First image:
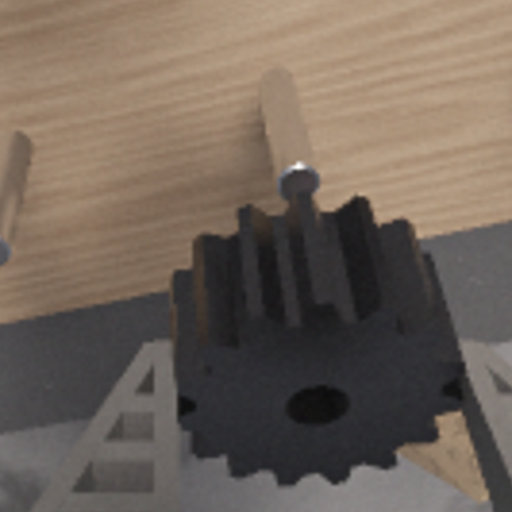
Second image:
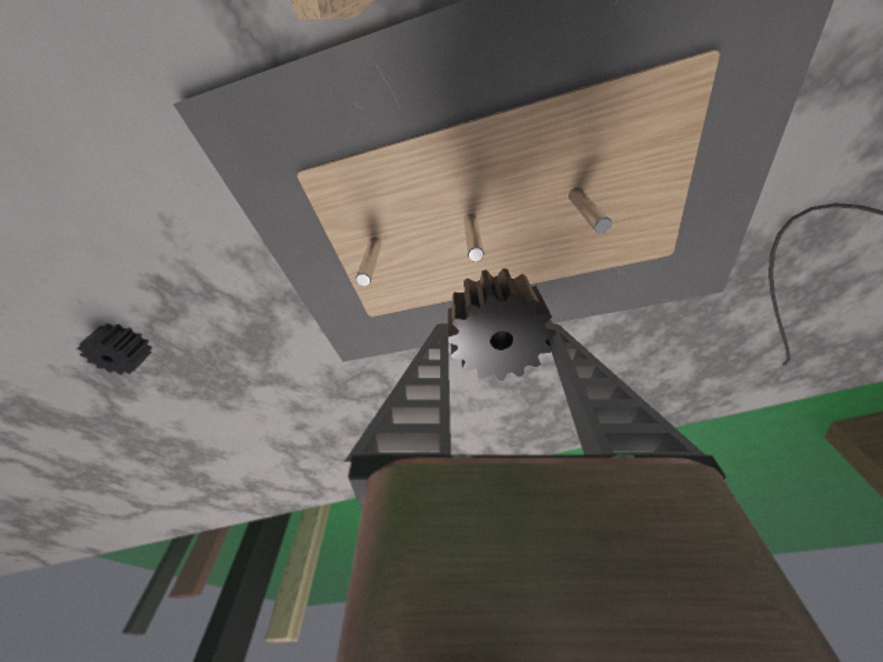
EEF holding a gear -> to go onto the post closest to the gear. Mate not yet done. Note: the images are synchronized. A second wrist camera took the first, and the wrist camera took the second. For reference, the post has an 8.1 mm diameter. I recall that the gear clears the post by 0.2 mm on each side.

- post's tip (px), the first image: [298, 185]
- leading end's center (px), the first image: [299, 295]
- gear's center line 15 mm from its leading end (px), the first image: [312, 373]
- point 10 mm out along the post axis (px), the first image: [305, 215]
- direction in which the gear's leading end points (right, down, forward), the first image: [-0.01, -0.75, 0.66]
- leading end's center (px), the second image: [494, 311]
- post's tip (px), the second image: [476, 254]
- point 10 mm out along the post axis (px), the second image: [477, 265]
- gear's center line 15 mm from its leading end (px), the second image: [499, 332]
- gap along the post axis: 39.4 mm
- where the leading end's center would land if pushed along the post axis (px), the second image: [485, 263]
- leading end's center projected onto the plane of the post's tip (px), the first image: [274, 162]
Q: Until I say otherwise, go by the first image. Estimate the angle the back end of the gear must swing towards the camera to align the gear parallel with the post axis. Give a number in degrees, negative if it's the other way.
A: +7
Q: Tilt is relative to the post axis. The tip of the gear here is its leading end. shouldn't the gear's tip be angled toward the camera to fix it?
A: no
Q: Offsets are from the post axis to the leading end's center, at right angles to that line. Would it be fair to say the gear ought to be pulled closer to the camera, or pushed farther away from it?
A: pushed
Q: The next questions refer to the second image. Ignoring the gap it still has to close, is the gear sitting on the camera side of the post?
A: No
